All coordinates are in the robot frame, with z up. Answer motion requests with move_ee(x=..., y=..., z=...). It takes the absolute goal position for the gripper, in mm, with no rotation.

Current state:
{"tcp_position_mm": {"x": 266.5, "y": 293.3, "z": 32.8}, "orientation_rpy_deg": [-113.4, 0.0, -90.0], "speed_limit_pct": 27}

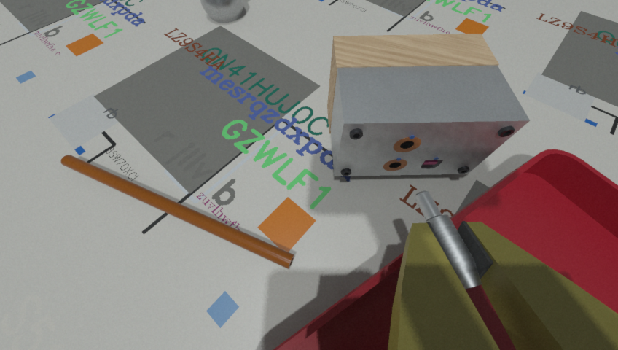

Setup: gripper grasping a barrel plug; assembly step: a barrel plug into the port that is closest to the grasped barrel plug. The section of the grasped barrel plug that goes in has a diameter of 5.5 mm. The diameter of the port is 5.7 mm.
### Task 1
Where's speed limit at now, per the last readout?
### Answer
27%
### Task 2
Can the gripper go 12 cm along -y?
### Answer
move_ee(x=266.5, y=173.3, z=32.8)
